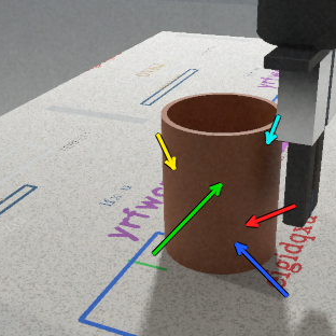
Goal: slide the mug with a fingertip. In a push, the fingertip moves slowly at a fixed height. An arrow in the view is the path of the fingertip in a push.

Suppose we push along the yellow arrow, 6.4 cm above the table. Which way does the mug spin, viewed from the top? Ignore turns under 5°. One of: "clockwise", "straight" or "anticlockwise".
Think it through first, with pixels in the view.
The push goes from (158, 134) to (173, 167).
In the view, it goes mostly down.
The center of mass is at (224, 184). Projected to the push's height, it's at (225, 148).
The push's line passes left of the center of mass.
Pushing down, left of the center of mass, turns it counterclockwise.
Answer: anticlockwise
